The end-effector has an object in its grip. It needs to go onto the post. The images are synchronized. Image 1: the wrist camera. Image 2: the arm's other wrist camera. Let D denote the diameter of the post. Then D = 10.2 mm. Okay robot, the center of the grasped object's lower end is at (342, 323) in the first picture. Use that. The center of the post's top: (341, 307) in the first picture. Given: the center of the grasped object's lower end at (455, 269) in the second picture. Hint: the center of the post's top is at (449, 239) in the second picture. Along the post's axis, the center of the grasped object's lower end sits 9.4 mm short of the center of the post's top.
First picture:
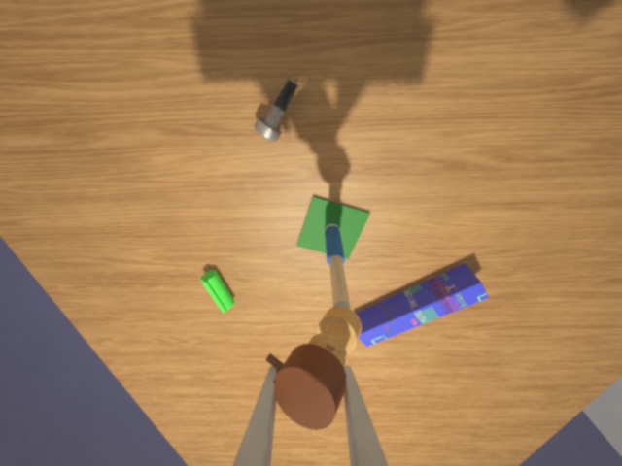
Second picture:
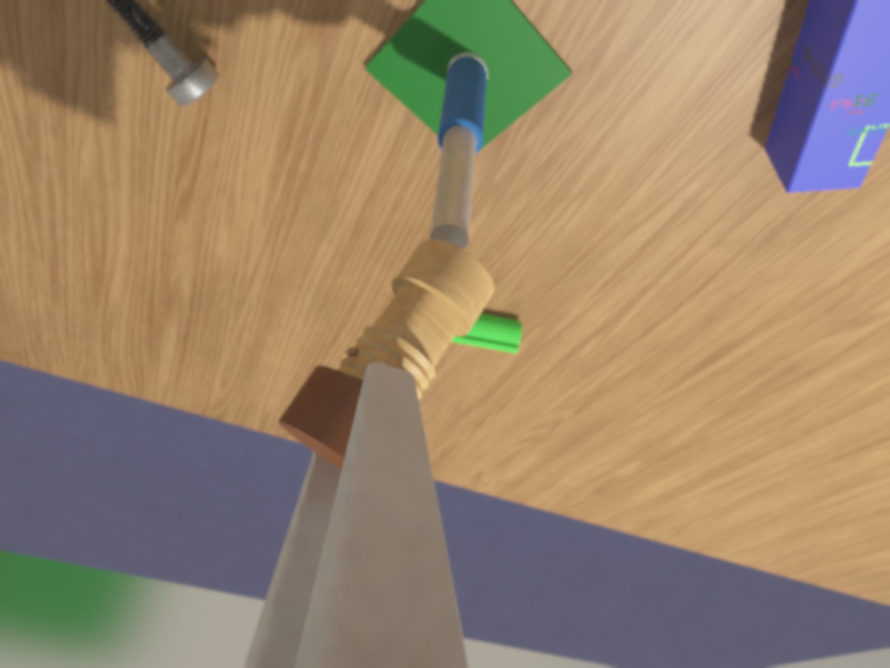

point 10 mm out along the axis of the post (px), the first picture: (343, 320)
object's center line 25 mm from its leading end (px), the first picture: (328, 350)
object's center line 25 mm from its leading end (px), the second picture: (401, 349)
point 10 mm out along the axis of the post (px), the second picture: (446, 266)
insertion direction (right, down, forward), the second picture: [0.07, -0.76, 0.65]
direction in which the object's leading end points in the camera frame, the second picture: [0.51, -0.77, 0.39]
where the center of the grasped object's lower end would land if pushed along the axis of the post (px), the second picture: (458, 244)
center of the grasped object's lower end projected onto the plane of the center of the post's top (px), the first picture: (341, 310)
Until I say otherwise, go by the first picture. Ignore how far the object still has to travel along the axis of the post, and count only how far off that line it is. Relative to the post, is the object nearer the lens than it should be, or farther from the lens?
Farther
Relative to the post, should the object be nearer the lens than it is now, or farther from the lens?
Nearer
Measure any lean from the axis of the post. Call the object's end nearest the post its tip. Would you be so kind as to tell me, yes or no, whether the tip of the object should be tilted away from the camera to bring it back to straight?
No
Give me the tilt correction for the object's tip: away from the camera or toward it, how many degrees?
Toward the camera, 22°
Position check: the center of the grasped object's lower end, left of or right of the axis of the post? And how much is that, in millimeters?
0.6 mm left
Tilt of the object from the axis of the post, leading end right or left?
right
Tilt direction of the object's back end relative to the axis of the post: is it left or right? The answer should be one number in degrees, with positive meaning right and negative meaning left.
-20
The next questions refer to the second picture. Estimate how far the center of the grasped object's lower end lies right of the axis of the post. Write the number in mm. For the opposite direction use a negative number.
+2.5
